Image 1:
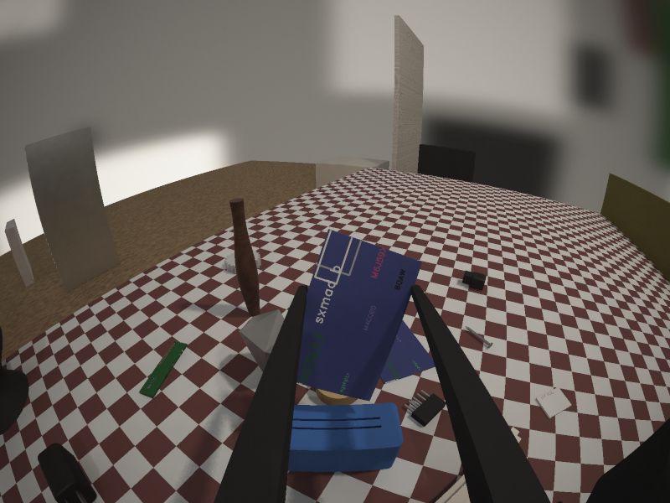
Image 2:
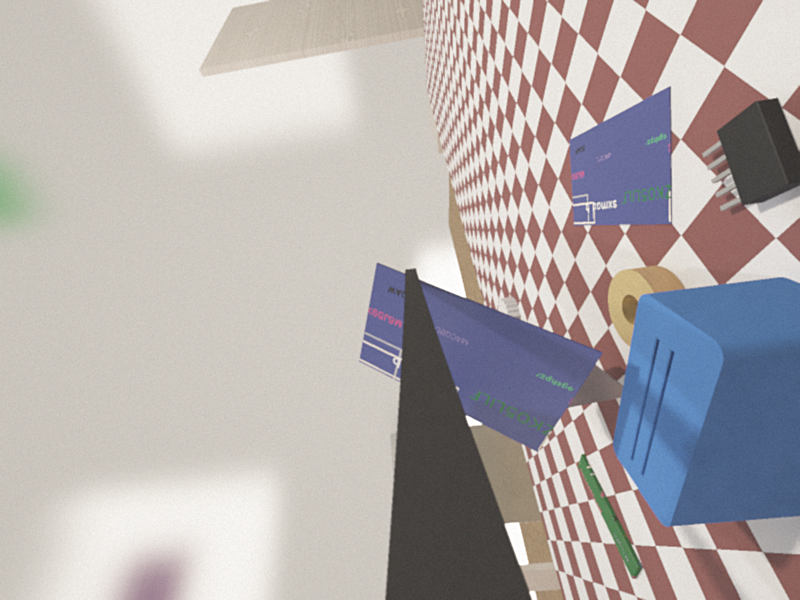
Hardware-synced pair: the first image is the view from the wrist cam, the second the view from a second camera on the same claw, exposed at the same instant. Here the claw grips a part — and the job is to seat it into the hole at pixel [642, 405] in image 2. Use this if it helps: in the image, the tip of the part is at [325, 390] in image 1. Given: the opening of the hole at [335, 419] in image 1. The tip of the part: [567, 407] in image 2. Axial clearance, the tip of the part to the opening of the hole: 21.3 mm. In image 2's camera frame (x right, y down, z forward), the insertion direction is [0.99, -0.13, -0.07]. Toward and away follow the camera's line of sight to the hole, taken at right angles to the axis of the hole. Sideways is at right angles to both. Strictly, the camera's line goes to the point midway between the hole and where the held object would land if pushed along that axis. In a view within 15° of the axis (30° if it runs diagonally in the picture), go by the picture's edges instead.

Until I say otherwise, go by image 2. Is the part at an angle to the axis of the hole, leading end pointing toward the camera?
Yes
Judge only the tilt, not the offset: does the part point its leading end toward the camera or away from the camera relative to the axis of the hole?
Toward
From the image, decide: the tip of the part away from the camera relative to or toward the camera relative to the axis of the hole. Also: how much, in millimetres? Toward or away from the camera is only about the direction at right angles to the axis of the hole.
Away, 9.2 mm
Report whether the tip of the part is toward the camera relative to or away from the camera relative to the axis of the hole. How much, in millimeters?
Away, 9.2 mm
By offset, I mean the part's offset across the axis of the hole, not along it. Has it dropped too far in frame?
No
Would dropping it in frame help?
Yes
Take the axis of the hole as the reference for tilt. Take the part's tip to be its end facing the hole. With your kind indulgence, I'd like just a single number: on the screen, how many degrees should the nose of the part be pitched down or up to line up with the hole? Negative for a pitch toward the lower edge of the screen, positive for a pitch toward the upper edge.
+33°
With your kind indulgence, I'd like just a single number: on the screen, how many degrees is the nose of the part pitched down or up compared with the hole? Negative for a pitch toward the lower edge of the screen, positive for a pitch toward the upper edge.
-33°
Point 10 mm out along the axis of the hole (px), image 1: [335, 411]
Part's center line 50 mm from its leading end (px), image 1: [354, 310]
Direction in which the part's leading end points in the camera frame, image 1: [-0.32, 0.95, -0.01]
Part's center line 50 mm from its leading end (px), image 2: [442, 350]
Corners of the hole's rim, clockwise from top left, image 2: [655, 341], [658, 343], [632, 459], [630, 456]
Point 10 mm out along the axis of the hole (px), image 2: [612, 409]
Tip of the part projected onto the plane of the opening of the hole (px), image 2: [626, 401]
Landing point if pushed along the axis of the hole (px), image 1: [326, 409]
